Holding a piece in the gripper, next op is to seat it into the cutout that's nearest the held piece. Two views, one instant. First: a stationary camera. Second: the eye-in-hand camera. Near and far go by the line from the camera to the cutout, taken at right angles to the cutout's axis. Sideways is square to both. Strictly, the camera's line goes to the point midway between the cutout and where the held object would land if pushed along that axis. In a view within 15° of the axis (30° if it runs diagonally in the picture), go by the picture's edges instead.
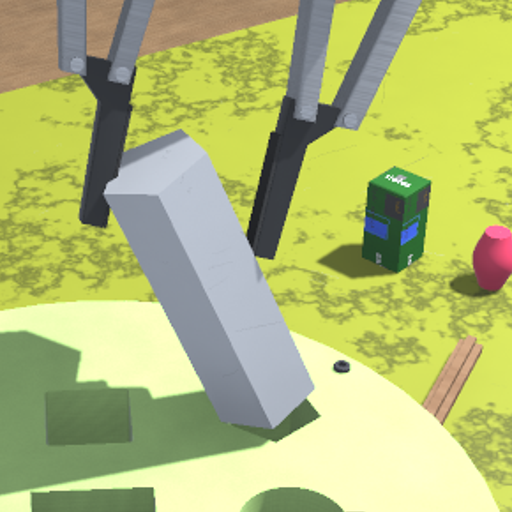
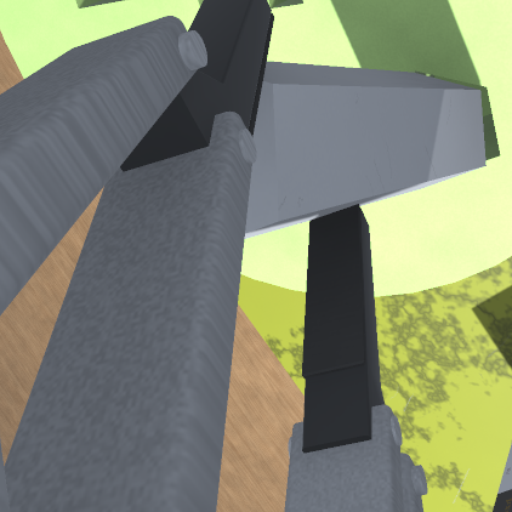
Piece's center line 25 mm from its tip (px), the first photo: (241, 345)
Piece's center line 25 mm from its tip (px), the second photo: (400, 133)
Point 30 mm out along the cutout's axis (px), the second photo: (412, 167)

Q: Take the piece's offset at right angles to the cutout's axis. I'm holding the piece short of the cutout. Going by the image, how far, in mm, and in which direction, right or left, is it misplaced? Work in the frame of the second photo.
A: 1.5 mm, left

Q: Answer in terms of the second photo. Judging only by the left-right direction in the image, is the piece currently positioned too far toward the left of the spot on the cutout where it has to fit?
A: Yes

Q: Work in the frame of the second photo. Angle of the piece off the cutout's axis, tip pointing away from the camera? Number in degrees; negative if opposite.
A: 16

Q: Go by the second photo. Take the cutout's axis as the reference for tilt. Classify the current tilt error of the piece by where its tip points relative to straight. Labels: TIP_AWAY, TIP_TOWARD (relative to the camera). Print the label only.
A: TIP_AWAY
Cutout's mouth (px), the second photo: (445, 123)

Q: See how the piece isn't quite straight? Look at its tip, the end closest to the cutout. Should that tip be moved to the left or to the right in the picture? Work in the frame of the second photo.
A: Left

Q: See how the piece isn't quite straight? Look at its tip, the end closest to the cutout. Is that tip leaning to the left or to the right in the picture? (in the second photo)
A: Right
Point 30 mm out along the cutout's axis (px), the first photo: (271, 343)
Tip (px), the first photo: (265, 395)
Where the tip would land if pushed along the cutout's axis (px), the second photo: (441, 120)
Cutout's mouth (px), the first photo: (268, 408)
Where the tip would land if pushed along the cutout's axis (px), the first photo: (265, 409)
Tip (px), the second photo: (434, 129)
